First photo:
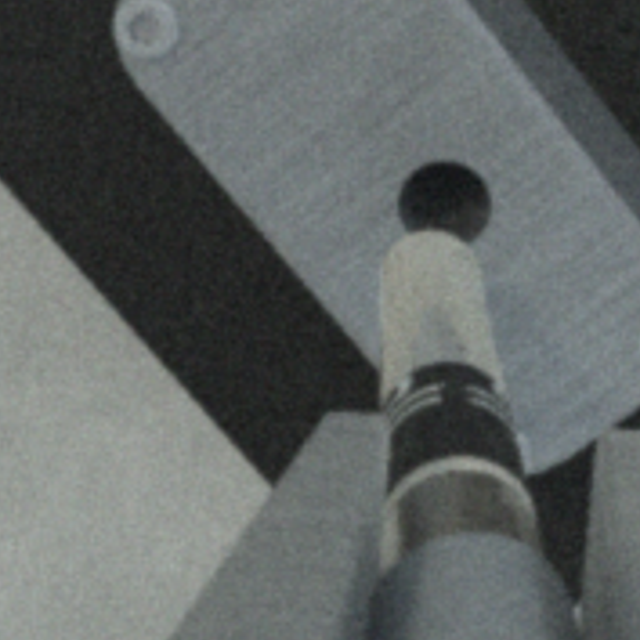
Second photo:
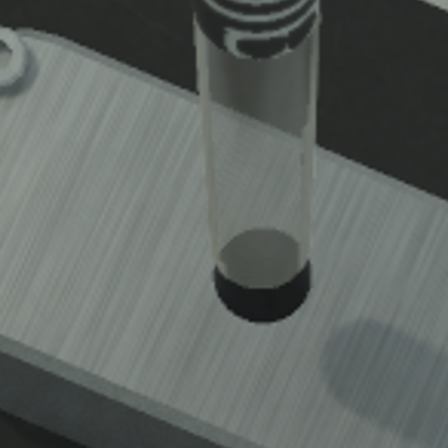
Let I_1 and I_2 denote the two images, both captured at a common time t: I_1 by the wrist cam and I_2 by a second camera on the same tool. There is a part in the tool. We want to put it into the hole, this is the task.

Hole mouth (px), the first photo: [444, 205]
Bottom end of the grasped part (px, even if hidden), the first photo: [429, 276]
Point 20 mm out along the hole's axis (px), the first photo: [436, 268]
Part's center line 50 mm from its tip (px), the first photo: [447, 442]
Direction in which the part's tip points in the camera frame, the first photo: [-0.16, -0.12, 0.98]
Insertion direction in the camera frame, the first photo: [-0.09, -0.22, 0.97]
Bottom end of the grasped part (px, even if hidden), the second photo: [260, 245]
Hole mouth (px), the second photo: [262, 275]
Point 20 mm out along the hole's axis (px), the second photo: [258, 220]
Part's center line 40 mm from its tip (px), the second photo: [257, 41]
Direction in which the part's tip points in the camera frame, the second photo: [-0.05, 0.26, 0.96]
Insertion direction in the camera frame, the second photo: [-0.04, 0.13, 0.99]
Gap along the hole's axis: 17.7 mm
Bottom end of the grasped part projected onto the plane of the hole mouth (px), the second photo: [263, 292]
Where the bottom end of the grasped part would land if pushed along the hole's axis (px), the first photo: [437, 220]

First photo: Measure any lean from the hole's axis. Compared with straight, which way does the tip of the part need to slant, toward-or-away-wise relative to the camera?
Toward the camera

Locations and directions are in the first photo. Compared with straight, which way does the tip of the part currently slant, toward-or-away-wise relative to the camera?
Away from the camera

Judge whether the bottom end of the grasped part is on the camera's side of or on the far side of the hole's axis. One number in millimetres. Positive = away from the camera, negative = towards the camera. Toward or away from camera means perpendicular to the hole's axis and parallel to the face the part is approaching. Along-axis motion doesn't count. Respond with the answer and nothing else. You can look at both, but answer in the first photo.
1.7

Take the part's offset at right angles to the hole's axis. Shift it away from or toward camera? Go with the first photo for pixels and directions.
Toward

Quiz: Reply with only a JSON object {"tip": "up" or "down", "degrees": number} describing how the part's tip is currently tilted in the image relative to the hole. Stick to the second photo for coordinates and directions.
{"tip": "down", "degrees": 7}

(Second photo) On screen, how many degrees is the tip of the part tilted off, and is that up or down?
7°, down
